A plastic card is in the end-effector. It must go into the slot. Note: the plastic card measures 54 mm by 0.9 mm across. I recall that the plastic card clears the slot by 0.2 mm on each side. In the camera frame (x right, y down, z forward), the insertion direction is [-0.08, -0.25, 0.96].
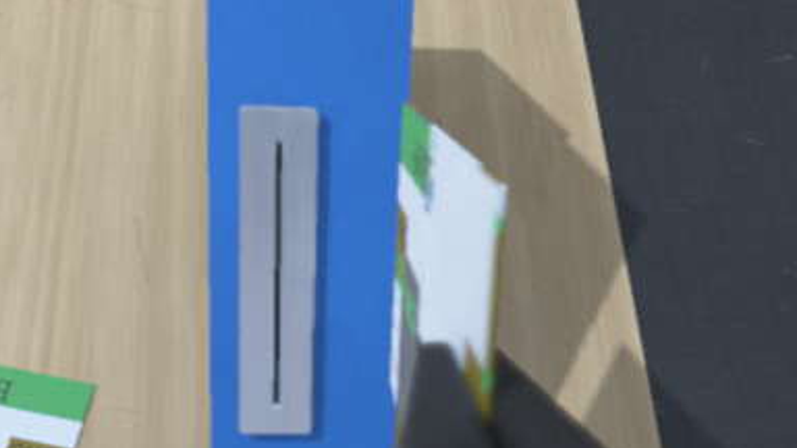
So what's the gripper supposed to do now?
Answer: Move the plastic card 23 mm to the left and 9 mm toward the bottom of the picture. Then slide it straight in.
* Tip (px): (398, 246)
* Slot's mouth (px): (277, 279)
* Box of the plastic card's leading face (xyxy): [390, 109, 407, 373]
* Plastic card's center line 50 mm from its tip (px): (433, 335)
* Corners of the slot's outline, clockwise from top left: (275, 149), (281, 149), (279, 400), (273, 400)
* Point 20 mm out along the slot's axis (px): (273, 310)
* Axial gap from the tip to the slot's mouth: 10 mm
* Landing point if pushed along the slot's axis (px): (393, 234)
